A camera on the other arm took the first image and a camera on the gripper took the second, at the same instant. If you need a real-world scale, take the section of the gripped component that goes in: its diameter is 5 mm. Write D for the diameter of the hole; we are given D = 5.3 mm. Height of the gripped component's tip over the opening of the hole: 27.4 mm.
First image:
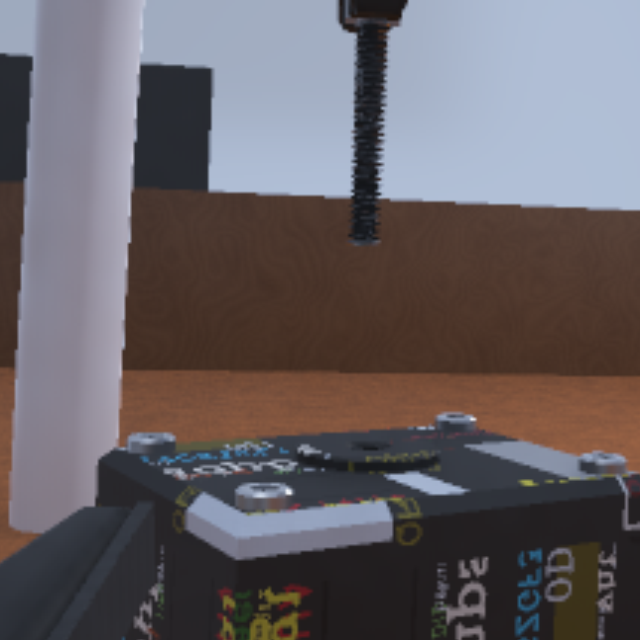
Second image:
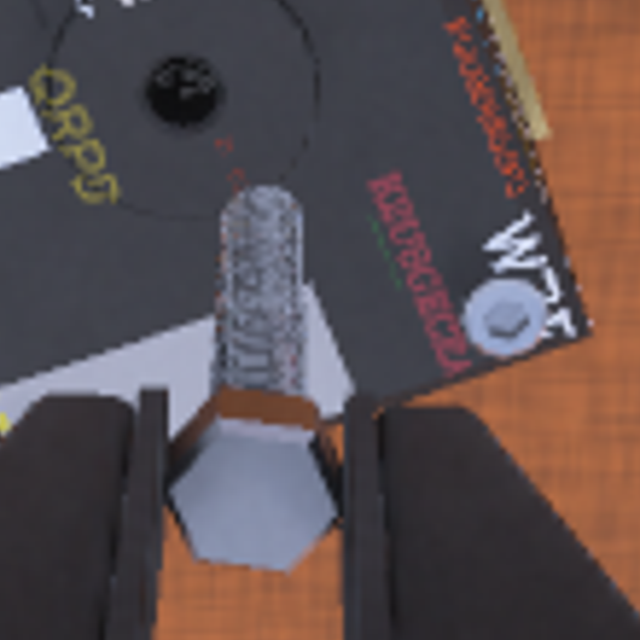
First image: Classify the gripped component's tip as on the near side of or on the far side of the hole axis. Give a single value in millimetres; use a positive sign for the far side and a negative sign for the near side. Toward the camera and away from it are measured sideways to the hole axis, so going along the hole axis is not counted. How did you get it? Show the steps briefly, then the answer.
The first image: tip at (363, 245), hole at (368, 445)
The second image: tip at (262, 221), hole at (181, 94)
Let g be the gap along the axis, d the offset away from the first image's camera, and s the offset to the right in the first image
s ≈ -1.9 mm
In the first image it looks 28.0 mm out along the axis: 0.98 g + 0.18 d = 28.0
In the second image it looks 5.9 mm across the axis (right is positive): 1.0 d - 0.01 s = 5.9
Solving: g = 27.5 mm, d = 5.9 mm
Answer: 5.9
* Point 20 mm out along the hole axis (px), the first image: (374, 299)
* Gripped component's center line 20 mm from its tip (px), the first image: (369, 104)
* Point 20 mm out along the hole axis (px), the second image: (168, 193)
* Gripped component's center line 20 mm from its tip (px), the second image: (258, 360)
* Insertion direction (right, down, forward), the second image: [0.02, -0.20, 0.98]
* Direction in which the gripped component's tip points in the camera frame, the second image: [0.02, -0.20, 0.98]
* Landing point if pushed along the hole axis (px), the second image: (266, 82)
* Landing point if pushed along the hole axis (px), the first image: (354, 437)
